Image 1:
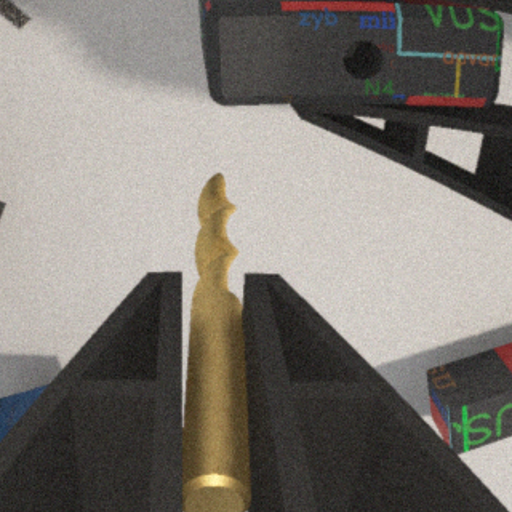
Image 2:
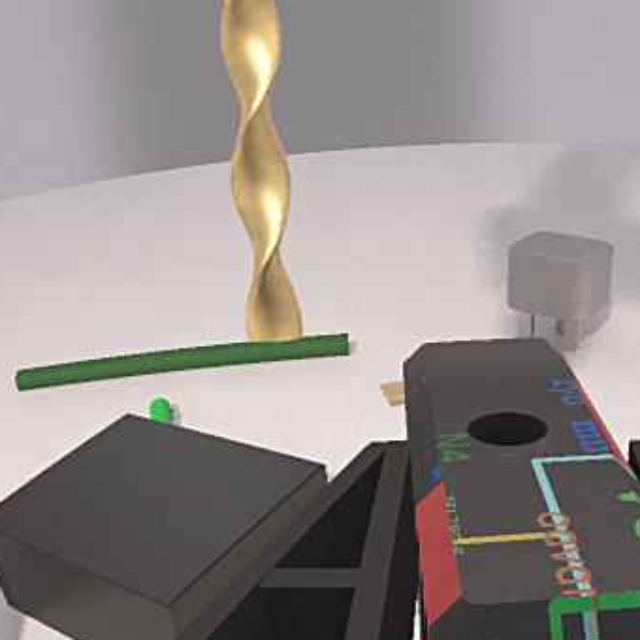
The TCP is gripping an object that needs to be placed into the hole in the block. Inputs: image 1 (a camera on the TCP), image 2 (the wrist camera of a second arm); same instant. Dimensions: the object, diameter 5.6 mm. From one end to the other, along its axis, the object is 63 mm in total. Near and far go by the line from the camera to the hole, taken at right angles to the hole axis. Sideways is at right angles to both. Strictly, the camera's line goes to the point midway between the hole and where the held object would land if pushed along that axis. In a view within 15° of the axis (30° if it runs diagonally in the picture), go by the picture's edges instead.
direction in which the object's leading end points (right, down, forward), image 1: [0.05, -0.61, 0.79]
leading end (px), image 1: (217, 189)
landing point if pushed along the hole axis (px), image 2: (276, 349)
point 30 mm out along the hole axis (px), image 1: (429, 116)
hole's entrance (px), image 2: (507, 428)
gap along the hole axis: 1.2 mm
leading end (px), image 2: (275, 338)
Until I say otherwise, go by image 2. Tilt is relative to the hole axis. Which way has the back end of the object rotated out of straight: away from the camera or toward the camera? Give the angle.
Away from the camera, 3°
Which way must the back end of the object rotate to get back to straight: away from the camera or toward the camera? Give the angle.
Toward the camera, 3°
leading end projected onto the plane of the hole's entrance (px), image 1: (216, 186)
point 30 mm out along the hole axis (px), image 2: (505, 6)
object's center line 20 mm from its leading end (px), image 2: (257, 134)
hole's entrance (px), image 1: (363, 60)
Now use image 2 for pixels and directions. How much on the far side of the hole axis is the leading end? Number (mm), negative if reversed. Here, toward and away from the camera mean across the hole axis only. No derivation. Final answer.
22.7
